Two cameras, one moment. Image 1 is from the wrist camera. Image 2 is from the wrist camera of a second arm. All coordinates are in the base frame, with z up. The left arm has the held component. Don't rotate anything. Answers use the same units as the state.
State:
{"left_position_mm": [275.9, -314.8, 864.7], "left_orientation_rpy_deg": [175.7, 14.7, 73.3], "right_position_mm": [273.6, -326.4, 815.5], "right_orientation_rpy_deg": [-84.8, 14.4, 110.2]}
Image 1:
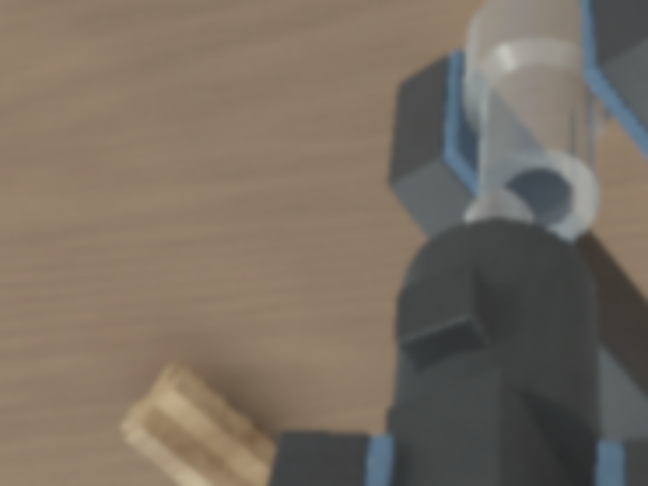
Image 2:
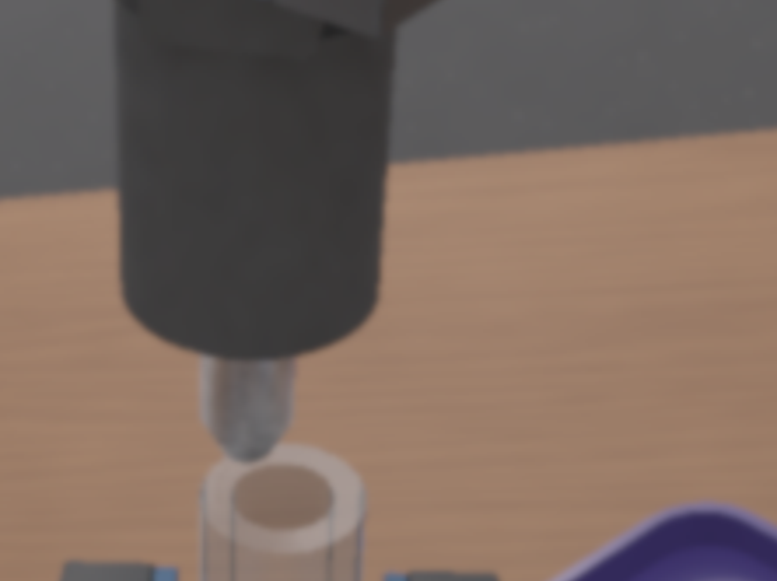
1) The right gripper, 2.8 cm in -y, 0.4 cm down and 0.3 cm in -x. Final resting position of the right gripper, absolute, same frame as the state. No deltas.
[270.6, -354.4, 811.5]
